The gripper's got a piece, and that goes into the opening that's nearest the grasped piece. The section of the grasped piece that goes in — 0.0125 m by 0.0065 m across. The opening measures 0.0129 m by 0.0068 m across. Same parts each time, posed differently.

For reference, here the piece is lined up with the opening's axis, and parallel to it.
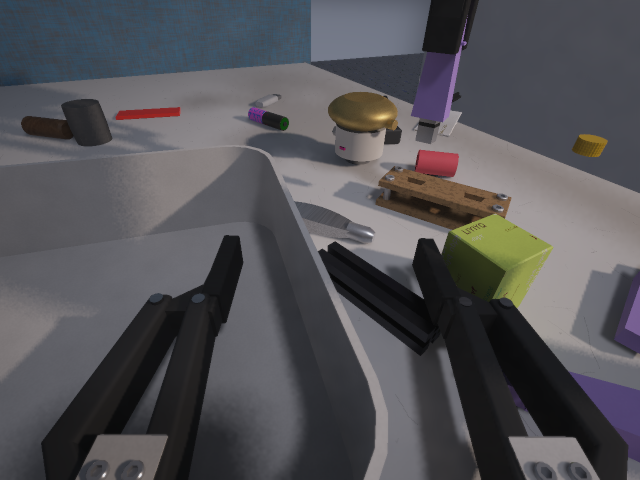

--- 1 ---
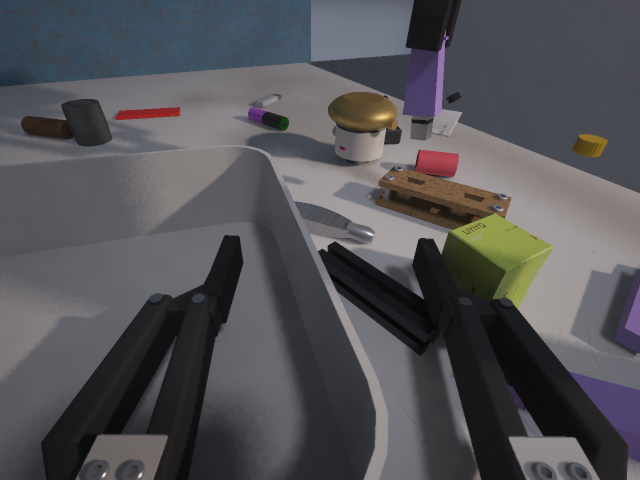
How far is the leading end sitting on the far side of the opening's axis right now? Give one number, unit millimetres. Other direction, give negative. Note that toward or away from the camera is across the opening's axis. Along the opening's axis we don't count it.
1

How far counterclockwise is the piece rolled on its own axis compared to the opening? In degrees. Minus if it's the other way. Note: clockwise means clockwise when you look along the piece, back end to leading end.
-1.6

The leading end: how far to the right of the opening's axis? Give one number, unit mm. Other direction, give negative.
-3

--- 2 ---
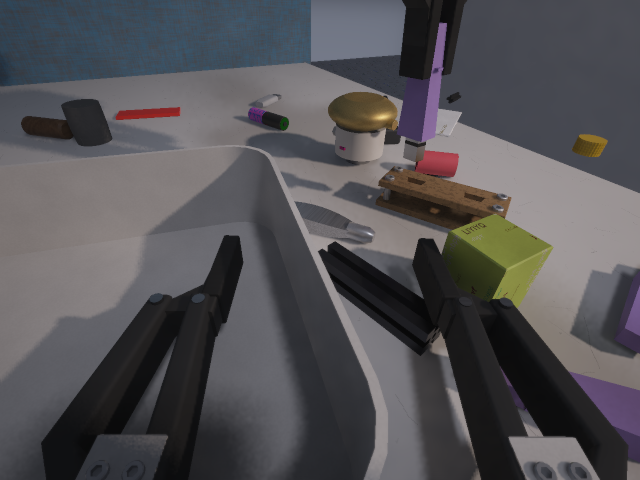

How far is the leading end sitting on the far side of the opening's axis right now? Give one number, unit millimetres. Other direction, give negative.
0

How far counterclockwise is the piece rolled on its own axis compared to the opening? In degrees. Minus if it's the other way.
-19.4

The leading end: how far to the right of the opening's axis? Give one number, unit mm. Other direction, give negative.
-5

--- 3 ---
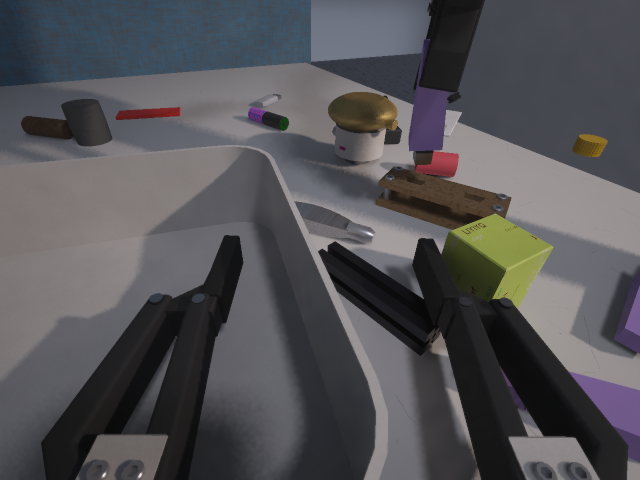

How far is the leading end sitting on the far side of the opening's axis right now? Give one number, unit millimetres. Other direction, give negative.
-1

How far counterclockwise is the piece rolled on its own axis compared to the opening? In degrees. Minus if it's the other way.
23.2

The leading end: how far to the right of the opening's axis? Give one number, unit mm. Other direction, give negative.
2

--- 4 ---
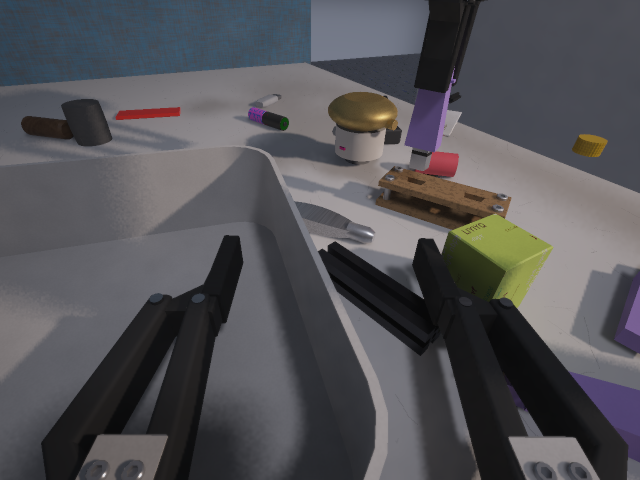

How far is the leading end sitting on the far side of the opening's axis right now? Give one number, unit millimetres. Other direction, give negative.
-1

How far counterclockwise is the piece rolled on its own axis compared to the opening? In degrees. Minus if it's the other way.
0.0

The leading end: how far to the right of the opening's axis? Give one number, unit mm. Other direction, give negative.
-1

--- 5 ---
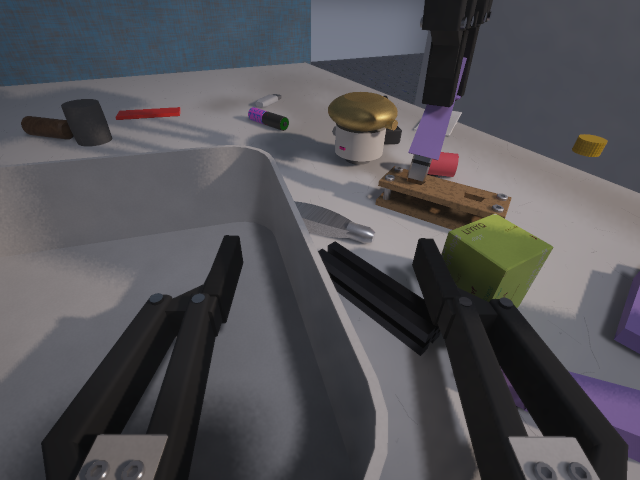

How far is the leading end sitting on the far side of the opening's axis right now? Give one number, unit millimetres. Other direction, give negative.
-4

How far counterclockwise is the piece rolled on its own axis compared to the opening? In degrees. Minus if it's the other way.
12.2

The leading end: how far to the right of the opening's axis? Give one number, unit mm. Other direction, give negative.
0
